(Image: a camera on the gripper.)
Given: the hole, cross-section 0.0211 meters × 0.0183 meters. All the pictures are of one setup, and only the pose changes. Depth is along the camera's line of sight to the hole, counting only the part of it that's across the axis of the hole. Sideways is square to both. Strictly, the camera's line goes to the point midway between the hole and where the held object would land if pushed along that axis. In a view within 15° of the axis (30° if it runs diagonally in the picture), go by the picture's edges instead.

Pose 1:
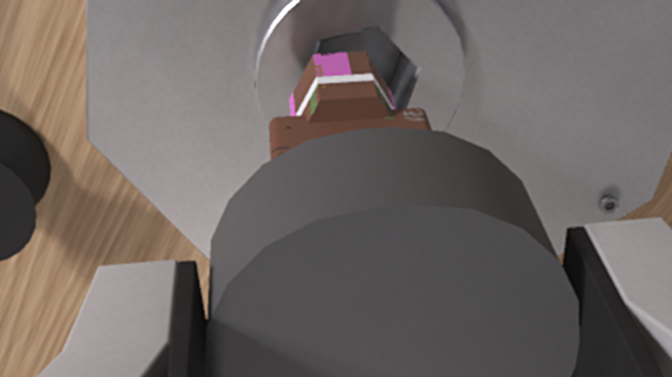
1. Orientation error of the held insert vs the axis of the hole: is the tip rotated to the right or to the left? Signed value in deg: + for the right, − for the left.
0

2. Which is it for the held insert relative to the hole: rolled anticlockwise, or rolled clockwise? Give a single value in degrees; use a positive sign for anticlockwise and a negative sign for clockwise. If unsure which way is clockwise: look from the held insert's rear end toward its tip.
-12

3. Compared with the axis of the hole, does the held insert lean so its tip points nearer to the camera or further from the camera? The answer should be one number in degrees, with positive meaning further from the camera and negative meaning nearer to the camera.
0

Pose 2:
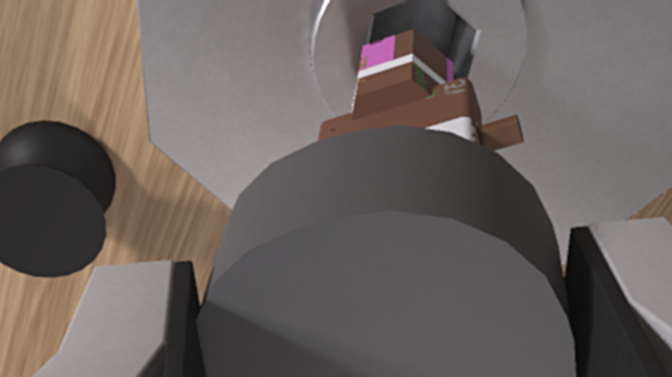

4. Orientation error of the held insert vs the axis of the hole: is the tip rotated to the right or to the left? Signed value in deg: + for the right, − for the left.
10

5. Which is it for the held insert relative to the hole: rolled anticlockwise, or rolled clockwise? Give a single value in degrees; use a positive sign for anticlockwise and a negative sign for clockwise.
1

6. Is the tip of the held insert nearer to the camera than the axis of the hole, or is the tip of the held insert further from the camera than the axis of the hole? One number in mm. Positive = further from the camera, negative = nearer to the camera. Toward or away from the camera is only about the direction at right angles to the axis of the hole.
1

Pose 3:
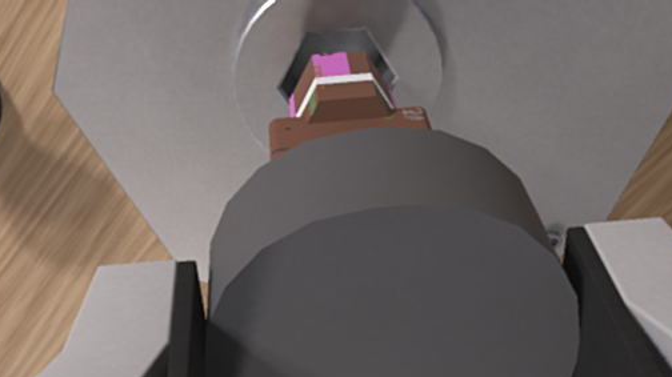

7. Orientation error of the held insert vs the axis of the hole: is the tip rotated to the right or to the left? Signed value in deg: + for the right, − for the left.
0

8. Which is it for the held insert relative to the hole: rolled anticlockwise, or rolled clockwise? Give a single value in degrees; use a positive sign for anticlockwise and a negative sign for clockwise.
0

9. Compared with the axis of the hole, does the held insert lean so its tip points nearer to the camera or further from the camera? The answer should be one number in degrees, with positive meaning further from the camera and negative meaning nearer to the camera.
0

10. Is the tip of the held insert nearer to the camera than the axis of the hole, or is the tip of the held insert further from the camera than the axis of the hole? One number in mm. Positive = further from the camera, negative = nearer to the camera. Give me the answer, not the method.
0
